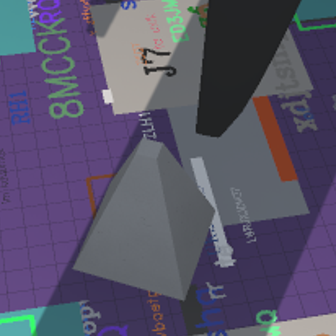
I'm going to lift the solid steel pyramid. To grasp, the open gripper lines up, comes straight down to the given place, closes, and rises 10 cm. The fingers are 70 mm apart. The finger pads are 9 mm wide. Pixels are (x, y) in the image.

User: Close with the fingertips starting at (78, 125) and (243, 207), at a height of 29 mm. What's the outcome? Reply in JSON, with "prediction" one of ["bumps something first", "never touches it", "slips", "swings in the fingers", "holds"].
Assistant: {"prediction": "slips"}
